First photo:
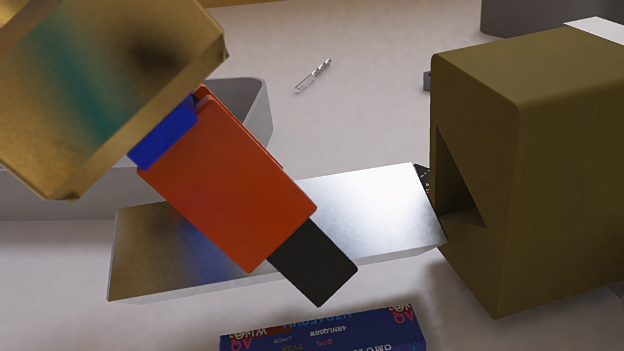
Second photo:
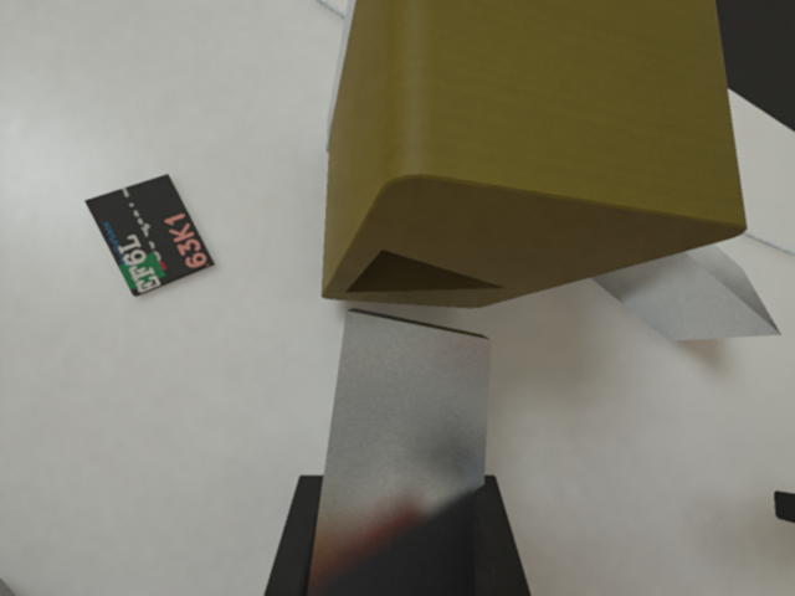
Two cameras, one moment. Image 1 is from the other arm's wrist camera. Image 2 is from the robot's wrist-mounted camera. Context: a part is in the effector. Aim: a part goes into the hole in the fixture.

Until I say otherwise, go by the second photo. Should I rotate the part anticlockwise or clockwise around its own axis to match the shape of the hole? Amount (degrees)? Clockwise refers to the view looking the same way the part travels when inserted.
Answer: clockwise, 16.2 degrees
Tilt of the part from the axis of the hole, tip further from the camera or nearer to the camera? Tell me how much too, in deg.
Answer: further, 3.4 degrees
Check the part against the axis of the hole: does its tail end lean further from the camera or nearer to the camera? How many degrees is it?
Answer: nearer, 3.4 degrees
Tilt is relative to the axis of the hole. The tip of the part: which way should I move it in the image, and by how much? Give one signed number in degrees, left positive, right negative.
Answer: 4.9°
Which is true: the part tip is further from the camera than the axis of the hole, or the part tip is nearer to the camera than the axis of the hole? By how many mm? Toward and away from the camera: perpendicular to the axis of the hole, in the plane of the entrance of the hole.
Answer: further, 10.3 mm
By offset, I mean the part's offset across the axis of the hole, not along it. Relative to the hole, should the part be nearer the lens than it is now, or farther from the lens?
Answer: Nearer
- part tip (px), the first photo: x=427, y=219
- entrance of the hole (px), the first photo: x=450, y=189
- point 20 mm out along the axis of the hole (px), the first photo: x=402, y=202
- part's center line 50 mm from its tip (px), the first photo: x=301, y=240
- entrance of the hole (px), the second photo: x=412, y=280
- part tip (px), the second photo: x=401, y=325
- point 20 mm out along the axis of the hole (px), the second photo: x=410, y=365
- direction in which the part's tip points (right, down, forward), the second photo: [0.10, -0.97, 0.22]
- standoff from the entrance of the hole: 10.0 mm
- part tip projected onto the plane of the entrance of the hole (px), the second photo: x=402, y=288
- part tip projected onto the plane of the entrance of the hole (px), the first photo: x=450, y=212
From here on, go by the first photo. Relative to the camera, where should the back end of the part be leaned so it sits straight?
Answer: Toward the camera
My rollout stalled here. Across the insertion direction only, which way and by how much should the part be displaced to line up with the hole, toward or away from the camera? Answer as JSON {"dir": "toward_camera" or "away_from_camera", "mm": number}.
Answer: {"dir": "toward_camera", "mm": 6.1}
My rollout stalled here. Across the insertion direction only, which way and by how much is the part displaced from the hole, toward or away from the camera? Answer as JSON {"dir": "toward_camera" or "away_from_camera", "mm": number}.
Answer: {"dir": "away_from_camera", "mm": 6.1}
